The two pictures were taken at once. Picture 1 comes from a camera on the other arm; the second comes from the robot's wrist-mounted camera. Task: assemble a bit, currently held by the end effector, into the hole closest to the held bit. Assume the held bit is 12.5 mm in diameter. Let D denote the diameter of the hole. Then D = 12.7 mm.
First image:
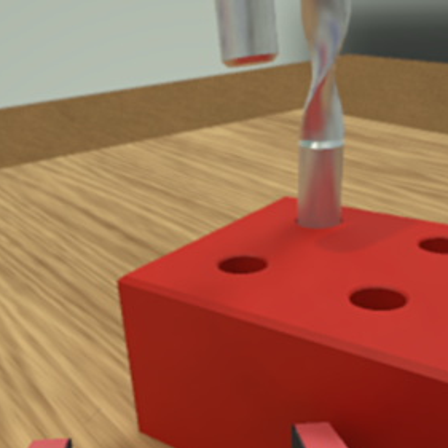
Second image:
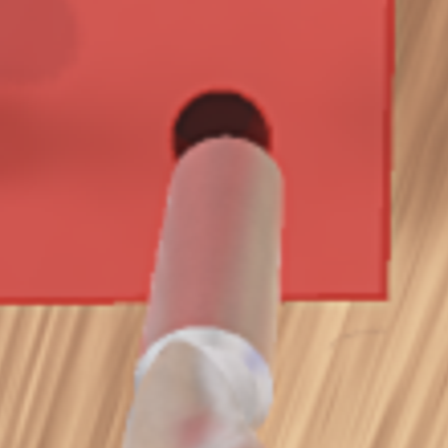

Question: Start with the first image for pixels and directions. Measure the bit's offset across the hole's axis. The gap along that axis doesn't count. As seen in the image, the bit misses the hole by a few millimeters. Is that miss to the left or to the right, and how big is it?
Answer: To the right, 3 mm
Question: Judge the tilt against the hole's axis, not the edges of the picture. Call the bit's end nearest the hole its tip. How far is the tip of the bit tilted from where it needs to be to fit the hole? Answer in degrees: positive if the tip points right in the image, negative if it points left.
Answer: +5°
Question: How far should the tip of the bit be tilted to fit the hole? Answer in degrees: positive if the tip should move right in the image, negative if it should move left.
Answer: -5°
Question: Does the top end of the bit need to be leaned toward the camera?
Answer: Yes
